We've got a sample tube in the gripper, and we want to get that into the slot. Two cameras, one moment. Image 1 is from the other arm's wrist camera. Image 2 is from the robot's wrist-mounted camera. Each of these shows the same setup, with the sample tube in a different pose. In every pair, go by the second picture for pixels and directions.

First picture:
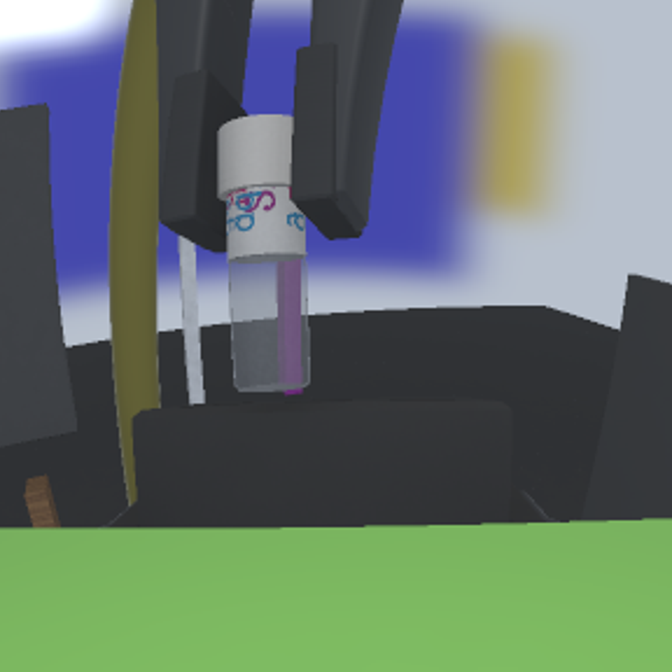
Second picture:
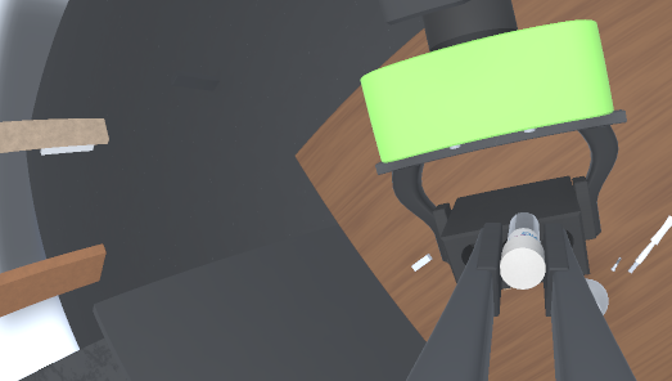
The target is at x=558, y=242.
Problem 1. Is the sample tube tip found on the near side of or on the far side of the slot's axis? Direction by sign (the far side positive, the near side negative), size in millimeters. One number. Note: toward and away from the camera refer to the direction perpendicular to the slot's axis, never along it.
-10.9

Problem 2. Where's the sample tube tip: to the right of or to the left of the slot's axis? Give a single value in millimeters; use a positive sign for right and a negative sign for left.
-14.3

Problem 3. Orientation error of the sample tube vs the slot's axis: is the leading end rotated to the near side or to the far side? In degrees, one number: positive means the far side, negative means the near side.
7

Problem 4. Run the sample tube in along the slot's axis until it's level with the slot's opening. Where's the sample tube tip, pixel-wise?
x=524, y=222

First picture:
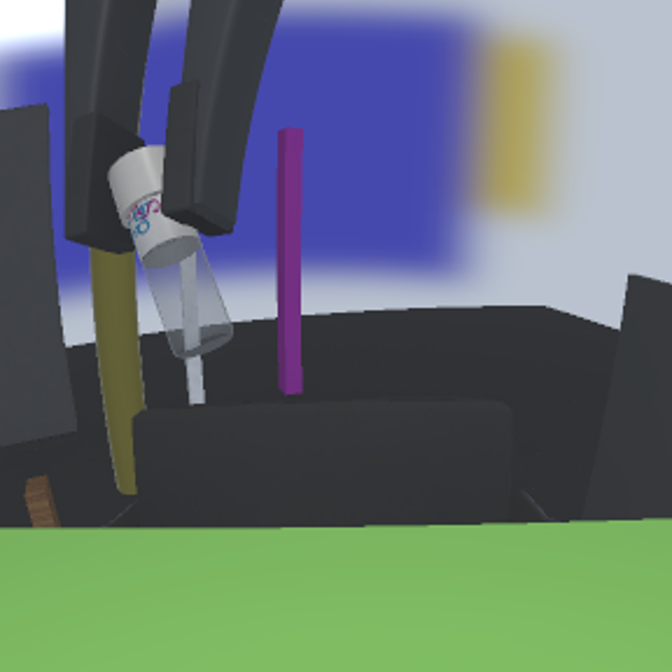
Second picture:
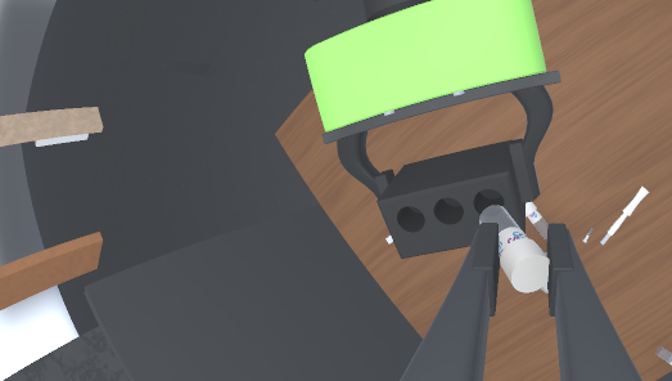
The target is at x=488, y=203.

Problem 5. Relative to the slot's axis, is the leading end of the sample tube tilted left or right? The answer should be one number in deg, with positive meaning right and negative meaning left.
-21

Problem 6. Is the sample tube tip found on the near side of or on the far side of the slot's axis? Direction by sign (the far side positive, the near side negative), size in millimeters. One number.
0.6

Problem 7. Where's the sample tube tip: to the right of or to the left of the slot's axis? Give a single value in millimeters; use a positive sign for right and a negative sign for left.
2.8

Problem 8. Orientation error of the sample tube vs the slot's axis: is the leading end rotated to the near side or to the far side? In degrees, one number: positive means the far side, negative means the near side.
5

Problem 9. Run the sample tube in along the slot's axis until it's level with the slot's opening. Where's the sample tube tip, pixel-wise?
x=494, y=205

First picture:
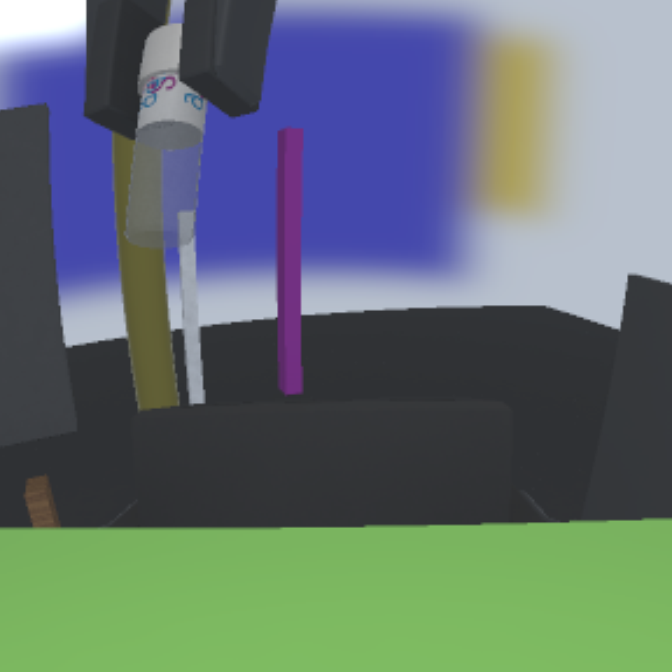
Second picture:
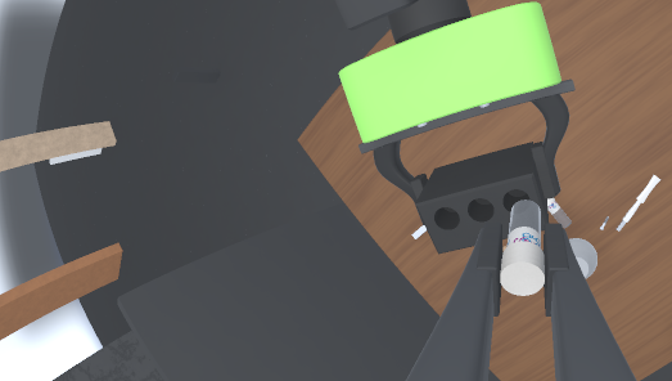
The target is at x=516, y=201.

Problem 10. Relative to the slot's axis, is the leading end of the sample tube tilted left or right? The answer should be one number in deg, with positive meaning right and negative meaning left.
1

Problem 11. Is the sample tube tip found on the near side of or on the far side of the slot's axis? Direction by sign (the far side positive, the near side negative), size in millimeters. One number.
-11.4

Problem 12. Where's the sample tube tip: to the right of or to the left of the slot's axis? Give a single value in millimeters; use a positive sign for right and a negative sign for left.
4.5

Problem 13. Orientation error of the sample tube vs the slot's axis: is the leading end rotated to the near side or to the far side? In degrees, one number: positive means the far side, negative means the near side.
-2

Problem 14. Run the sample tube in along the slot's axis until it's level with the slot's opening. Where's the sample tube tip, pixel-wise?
x=526, y=181

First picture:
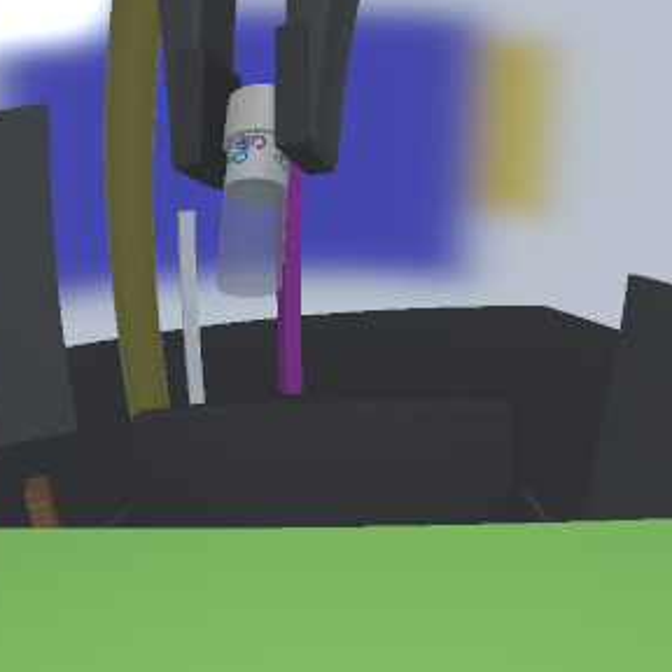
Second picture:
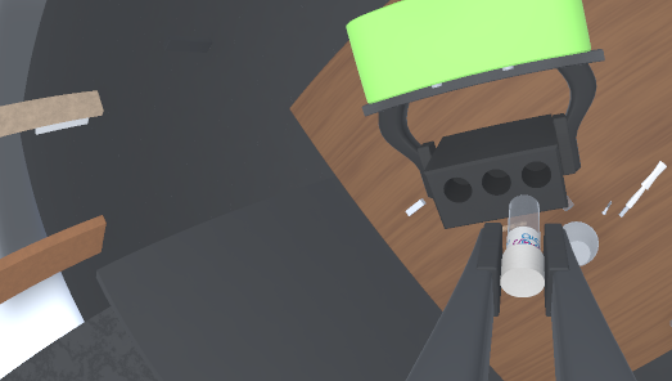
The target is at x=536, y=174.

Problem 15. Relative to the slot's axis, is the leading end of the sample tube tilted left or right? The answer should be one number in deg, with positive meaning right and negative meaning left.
1

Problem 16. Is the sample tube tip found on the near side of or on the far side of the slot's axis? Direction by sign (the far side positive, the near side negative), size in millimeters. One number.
3.6

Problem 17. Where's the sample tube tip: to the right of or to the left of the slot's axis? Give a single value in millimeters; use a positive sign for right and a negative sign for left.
-5.6

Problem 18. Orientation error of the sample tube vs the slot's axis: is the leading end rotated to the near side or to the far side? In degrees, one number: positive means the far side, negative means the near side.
-6

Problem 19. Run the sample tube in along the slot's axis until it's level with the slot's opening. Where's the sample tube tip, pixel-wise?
x=524, y=182
